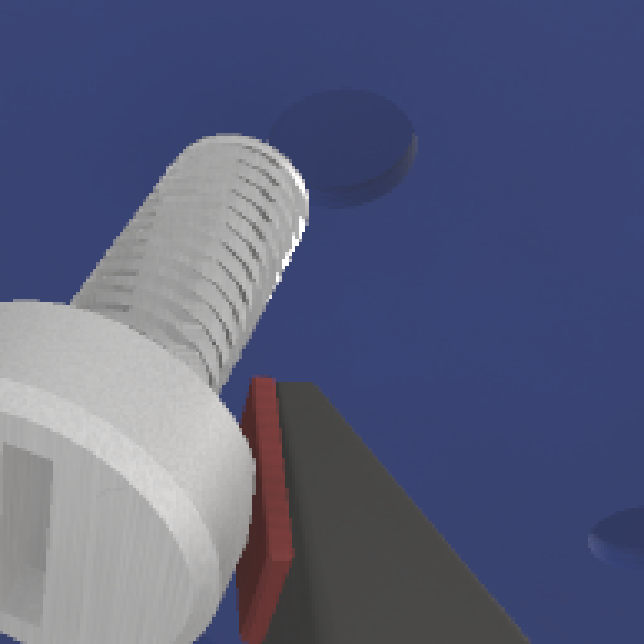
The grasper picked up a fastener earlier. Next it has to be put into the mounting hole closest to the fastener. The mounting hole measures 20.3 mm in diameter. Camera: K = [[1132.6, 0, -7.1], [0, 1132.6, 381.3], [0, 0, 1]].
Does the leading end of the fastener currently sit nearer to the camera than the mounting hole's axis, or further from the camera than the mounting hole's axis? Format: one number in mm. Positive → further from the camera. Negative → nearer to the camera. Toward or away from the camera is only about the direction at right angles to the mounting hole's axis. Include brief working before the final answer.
Tip at [237, 197], mounting hole at [339, 151]
Gap along the axis ≈ 14.0 mm
Pushed straight in, it lands at [244, 135]
Its miss has a component of 15.5 px nearer to the camera
Scale that way ≈ 5.95 px/mm
Offset = 15.5 / 5.95 = 2.6 mm
Final answer: -2.6
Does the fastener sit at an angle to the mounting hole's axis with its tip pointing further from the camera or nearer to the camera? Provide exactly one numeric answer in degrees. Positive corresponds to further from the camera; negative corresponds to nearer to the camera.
6
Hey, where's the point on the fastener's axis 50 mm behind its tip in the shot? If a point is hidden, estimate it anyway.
[84, 444]
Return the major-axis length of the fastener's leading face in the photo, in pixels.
137 px
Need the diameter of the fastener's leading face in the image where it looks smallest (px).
113 px
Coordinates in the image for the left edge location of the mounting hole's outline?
[264, 150]
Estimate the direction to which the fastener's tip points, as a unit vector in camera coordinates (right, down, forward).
[0.46, -0.62, 0.64]
